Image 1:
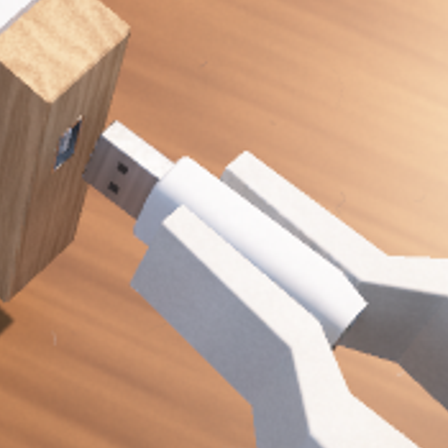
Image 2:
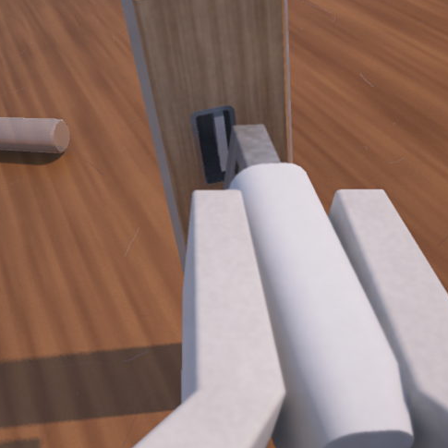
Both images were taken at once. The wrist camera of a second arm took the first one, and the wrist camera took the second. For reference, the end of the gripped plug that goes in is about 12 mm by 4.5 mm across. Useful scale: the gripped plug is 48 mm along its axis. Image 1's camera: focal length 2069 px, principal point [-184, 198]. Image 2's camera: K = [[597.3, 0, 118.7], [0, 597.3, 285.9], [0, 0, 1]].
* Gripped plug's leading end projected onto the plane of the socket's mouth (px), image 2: [238, 146]
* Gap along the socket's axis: 4 mm
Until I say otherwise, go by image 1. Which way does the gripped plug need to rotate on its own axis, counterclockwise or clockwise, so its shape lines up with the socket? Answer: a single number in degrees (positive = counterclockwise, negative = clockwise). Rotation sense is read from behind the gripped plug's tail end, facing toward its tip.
13
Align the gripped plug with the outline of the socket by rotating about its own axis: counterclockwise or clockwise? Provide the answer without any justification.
Counterclockwise
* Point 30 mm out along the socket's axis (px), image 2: [245, 298]
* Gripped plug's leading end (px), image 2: [241, 161]
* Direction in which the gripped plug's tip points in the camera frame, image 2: [-0.06, -0.71, 0.70]
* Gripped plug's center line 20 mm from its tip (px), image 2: [276, 255]
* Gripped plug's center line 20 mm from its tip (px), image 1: [198, 225]
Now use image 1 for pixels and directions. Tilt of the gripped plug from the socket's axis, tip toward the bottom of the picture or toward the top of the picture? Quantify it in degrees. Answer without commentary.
Down, 4°
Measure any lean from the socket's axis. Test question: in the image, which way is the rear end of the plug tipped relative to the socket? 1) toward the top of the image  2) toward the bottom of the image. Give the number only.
1
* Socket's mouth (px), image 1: [67, 145]
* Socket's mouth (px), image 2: [217, 148]
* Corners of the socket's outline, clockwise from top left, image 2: [195, 116], [229, 109], [237, 178], [206, 184]
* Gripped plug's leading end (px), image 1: [98, 148]
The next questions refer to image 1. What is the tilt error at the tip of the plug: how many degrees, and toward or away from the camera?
2° toward the camera
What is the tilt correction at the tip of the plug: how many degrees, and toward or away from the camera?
2° away from the camera
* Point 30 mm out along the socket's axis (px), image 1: [209, 269]
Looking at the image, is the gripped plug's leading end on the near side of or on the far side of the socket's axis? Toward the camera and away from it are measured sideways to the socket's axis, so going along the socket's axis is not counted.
Far side
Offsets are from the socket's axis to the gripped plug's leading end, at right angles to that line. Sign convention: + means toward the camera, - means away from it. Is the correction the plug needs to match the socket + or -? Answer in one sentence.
The correction is +.
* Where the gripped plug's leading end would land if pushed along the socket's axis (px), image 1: [80, 133]
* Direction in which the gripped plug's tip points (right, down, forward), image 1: [-0.75, -0.60, 0.28]
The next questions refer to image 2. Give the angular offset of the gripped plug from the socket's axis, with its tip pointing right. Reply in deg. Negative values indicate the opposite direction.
-4
